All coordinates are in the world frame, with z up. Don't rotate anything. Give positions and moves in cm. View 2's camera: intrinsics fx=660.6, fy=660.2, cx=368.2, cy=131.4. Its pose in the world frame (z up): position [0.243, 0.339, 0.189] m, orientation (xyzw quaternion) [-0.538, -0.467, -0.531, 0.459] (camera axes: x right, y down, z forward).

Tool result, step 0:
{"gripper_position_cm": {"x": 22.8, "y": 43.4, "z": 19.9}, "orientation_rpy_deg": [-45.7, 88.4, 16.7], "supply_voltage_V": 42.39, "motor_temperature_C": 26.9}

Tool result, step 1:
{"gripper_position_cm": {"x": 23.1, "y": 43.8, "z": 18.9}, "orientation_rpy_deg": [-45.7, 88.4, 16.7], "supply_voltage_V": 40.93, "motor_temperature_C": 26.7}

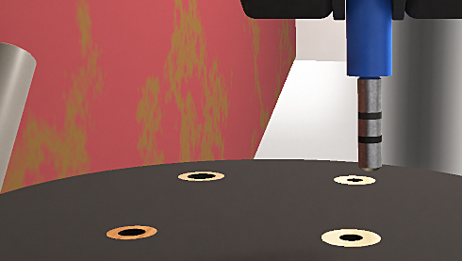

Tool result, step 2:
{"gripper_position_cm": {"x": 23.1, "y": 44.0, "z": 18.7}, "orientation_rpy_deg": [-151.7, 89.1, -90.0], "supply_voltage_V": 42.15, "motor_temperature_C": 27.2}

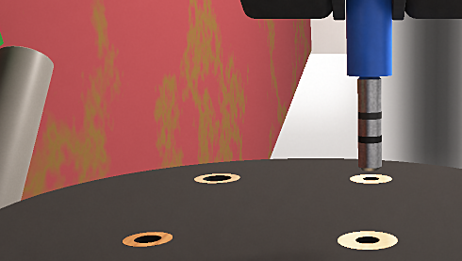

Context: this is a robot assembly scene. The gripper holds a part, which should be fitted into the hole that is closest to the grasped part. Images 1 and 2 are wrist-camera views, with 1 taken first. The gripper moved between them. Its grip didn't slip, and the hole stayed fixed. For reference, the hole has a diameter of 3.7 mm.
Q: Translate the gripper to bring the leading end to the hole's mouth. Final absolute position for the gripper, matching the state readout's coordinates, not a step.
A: {"x": 24.2, "y": 44.0, "z": 18.7}
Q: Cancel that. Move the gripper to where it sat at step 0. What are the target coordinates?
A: {"x": 22.8, "y": 43.4, "z": 19.9}
